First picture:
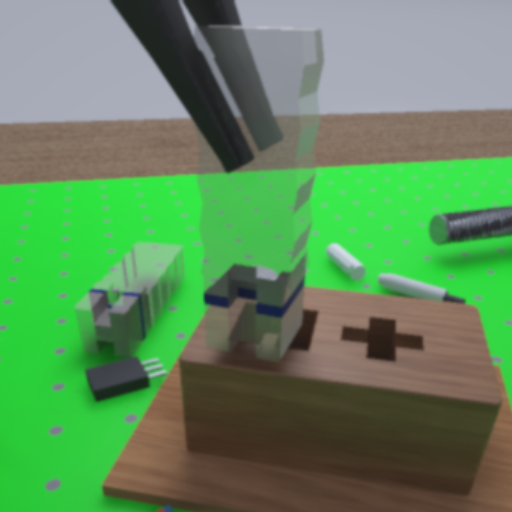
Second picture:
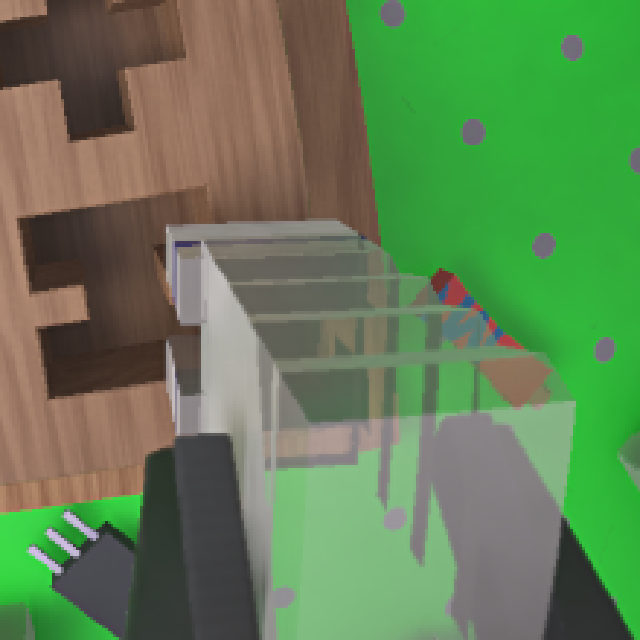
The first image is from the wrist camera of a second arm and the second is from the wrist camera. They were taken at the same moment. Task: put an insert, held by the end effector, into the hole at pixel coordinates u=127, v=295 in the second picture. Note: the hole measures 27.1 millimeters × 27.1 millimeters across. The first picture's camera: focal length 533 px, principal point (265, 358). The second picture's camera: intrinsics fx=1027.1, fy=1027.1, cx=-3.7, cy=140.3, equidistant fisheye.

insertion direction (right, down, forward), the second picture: [0.07, -0.05, 1.00]
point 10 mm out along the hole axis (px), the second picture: (132, 311)
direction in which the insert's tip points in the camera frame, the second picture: [0.10, -0.07, 0.99]
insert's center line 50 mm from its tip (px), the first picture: (257, 175)
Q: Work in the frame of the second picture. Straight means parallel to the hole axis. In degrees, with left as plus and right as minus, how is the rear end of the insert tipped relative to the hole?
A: +2°
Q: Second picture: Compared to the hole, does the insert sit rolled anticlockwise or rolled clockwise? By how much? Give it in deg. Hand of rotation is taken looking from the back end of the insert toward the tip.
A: clockwise, 8°
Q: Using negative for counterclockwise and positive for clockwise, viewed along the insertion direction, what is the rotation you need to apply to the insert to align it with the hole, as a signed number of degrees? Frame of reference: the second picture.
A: -8°
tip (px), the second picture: (251, 305)
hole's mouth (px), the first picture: (275, 324)
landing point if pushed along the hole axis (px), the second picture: (245, 298)
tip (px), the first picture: (255, 337)
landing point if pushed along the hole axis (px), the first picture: (255, 349)
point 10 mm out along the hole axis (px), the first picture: (276, 299)
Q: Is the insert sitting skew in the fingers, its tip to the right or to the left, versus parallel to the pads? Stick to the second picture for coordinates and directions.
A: right
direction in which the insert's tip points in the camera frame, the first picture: [-0.02, 0.84, 0.54]
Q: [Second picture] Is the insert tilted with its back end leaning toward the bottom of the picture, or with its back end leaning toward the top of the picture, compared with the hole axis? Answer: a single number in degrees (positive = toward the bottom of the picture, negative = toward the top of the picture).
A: 1
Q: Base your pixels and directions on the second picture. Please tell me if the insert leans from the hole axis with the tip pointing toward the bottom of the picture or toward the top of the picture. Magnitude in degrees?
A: up, 1°
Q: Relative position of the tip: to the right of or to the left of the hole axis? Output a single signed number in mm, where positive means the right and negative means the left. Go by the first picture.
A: -6.3
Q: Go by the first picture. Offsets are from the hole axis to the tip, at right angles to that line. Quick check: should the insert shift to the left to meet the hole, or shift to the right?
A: It should shift to the right.
